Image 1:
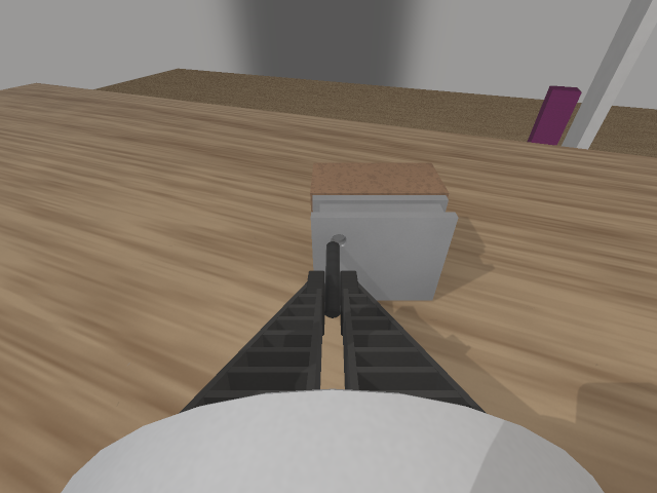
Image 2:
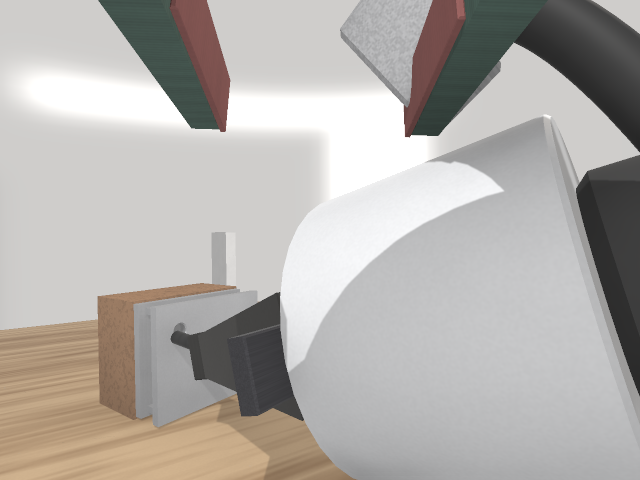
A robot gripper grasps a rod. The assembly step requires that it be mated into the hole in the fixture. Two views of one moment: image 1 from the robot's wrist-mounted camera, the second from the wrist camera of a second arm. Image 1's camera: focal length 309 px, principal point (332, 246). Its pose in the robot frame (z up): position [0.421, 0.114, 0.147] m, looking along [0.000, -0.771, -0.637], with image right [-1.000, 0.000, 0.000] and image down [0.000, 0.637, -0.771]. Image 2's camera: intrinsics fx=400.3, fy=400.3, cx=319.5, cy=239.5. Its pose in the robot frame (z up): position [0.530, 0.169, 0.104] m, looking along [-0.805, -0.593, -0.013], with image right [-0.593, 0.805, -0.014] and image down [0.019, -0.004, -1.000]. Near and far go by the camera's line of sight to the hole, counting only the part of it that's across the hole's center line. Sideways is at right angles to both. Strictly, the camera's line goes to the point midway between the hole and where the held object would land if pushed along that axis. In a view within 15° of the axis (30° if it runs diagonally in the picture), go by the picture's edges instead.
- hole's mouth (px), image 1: (338, 240)
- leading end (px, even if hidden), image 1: (332, 245)
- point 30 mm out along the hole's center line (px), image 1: (340, 290)
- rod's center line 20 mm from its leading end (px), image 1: (332, 278)
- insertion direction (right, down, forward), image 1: [0.00, -0.64, 0.77]
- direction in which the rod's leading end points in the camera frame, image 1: [0.01, -0.69, 0.72]
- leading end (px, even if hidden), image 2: (175, 336)
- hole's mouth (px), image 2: (180, 330)
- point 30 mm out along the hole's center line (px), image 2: (222, 339)
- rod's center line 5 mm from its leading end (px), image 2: (182, 339)
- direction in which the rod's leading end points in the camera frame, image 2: [-0.80, -0.07, 0.60]
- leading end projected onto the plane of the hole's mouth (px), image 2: (175, 336)
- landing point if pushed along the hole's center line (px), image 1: (332, 244)
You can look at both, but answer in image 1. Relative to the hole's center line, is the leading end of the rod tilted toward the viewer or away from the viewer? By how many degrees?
4° toward
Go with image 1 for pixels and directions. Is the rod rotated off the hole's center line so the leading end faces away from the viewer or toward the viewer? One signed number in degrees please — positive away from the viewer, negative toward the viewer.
-4
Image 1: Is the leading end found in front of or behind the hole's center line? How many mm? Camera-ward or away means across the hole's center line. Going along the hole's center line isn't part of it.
2.3 mm behind
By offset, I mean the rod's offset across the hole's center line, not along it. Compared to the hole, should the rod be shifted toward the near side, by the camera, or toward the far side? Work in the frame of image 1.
Toward the near side, 2.3 mm.
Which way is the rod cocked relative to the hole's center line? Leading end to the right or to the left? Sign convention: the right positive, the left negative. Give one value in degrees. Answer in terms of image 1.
0
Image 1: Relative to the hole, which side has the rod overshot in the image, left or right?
Left
